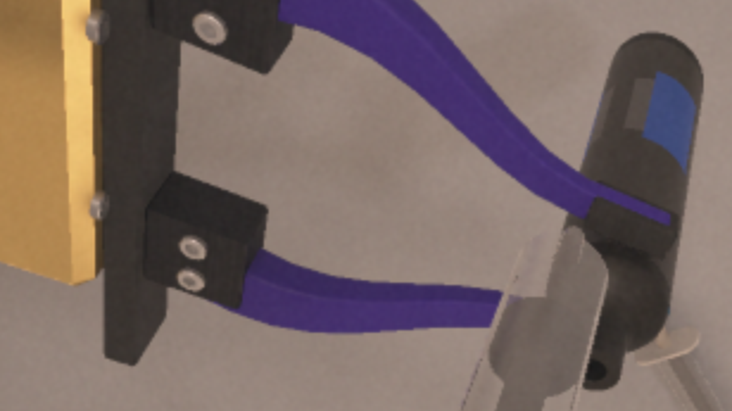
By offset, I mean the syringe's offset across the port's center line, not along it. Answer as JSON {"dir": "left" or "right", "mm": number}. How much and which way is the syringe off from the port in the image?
{"dir": "left", "mm": 8}
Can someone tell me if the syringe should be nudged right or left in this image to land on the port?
It should be nudged right.
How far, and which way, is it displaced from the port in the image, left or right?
8 mm left
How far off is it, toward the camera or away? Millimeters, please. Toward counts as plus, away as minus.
+27 mm
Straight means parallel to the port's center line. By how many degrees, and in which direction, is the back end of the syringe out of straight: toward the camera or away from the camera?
5.5°, toward the camera
